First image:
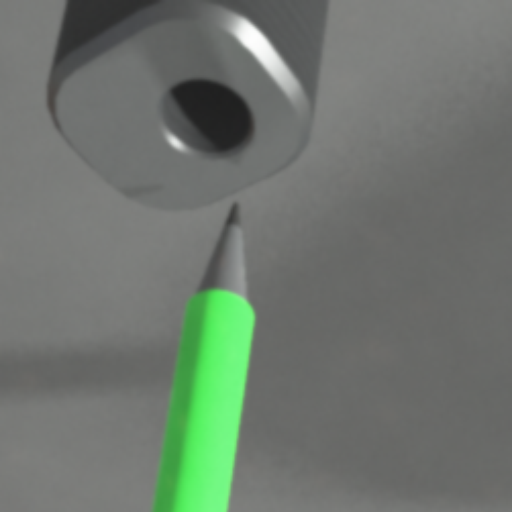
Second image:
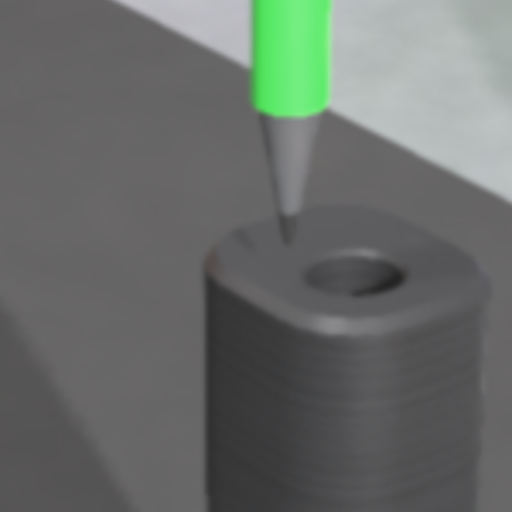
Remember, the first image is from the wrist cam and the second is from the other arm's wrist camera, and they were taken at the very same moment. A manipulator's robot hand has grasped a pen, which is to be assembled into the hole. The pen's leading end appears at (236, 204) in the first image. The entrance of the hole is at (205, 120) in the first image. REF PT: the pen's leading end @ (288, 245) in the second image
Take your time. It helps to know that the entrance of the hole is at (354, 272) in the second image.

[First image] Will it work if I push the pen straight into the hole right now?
No. Move the pen 4.6 mm to the left and 5.8 mm toward the viewer. Then guide it straight in.
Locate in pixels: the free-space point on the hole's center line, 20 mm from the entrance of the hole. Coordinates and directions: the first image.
(179, 276)
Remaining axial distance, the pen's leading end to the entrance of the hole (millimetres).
4.5 mm
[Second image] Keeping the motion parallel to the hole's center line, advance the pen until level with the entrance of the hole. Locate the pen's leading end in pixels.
(287, 289)
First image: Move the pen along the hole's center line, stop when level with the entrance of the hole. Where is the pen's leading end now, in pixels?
(241, 171)
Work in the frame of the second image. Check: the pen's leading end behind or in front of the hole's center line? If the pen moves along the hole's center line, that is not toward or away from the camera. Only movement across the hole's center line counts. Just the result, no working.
In front
